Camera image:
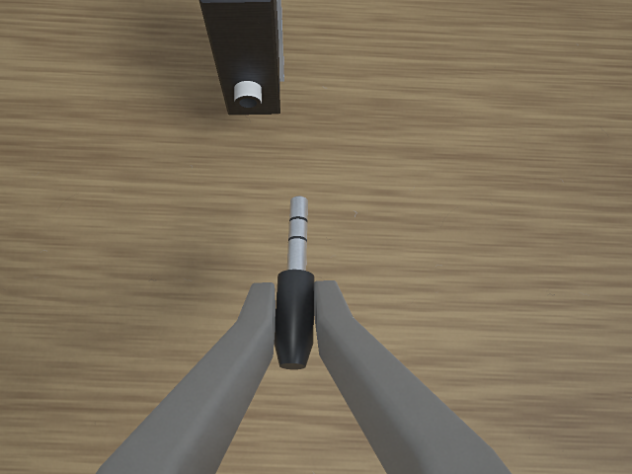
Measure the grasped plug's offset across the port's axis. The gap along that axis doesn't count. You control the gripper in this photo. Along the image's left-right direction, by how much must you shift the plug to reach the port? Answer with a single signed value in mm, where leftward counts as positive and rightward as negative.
+18 mm
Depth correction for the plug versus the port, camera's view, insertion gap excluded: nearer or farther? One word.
farther
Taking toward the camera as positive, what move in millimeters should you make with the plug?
-7 mm
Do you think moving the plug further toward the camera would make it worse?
Yes
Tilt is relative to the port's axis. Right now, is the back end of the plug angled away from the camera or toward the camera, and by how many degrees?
Toward the camera, 12 degrees
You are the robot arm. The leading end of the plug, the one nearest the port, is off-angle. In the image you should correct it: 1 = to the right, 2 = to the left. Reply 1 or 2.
2
